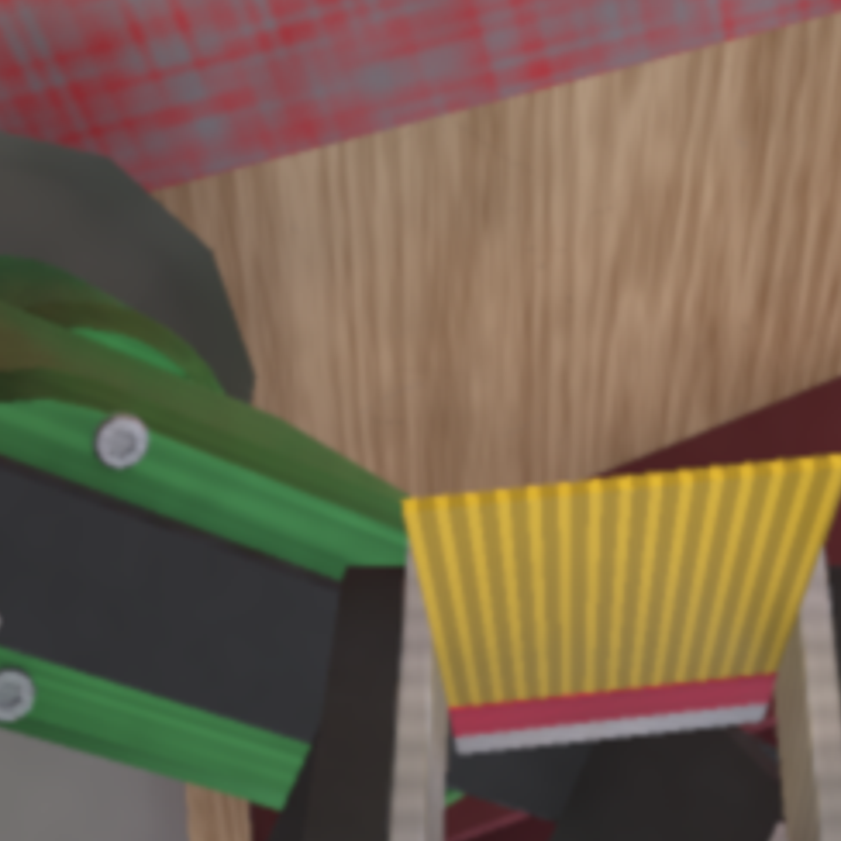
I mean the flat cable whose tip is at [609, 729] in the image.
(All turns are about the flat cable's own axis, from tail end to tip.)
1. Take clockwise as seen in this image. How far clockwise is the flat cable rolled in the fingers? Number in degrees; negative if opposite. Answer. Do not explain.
-6

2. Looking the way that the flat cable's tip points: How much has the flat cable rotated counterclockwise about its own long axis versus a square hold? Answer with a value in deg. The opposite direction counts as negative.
6

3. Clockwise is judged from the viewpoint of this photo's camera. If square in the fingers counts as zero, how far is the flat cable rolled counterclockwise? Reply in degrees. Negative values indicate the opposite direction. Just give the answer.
6

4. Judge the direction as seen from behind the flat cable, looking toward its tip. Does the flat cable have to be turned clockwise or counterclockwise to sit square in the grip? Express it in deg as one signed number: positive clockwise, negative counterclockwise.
6
